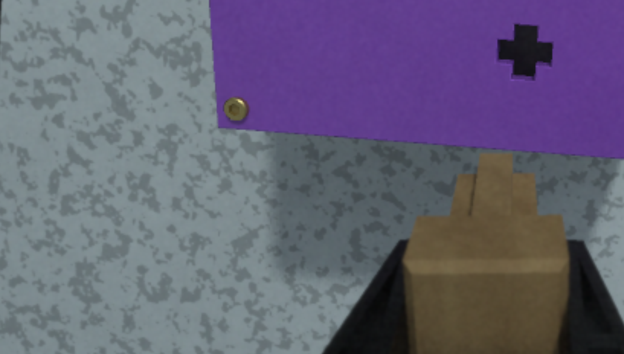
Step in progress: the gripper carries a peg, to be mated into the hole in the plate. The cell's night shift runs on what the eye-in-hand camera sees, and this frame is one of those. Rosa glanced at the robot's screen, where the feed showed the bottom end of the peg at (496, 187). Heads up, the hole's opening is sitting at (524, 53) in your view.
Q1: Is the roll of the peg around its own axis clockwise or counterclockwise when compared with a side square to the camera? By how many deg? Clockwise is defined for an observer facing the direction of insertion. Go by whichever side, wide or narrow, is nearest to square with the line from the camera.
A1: counterclockwise, 4°
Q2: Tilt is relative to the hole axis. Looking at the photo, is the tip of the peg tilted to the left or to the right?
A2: To the left.
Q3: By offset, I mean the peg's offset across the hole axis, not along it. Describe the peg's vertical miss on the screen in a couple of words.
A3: Too far down
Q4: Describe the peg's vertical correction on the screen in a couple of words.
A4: Move it up
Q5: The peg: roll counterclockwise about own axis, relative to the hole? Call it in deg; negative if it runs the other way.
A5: +3
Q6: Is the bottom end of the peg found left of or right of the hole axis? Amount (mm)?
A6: left, 2 mm
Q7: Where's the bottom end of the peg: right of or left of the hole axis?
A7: left
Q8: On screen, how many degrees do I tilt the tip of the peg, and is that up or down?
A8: 4°, down
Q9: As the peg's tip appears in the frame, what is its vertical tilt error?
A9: Tip tilted up
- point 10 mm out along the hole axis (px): (521, 60)
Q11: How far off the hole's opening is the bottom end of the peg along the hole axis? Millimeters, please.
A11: Can't tell exactly from nearly end-on: roughly 31 to 45 mm. A side view would settle it.
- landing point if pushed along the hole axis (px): (517, 119)
